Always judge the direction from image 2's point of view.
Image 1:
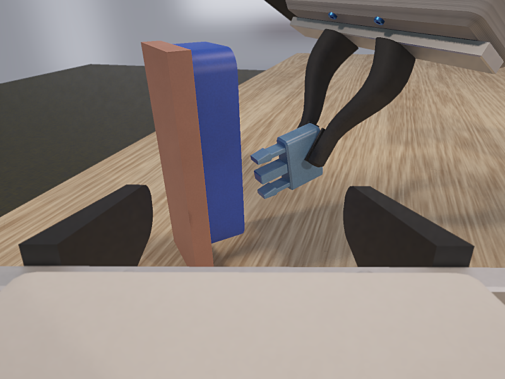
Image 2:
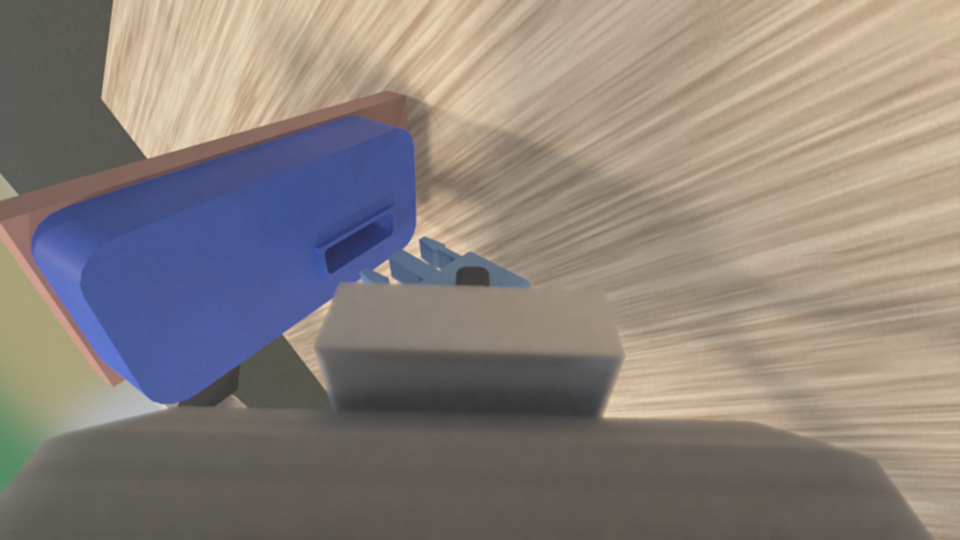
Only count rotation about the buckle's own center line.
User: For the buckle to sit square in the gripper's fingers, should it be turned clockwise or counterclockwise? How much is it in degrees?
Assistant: 1° clockwise
